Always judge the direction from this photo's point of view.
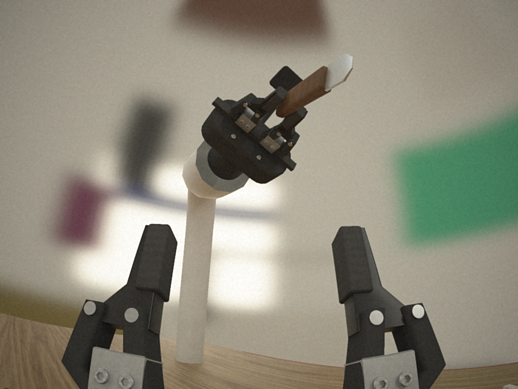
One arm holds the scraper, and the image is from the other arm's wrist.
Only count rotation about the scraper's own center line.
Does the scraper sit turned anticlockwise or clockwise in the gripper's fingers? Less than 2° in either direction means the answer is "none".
Anticlockwise
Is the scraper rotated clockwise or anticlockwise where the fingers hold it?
Anticlockwise
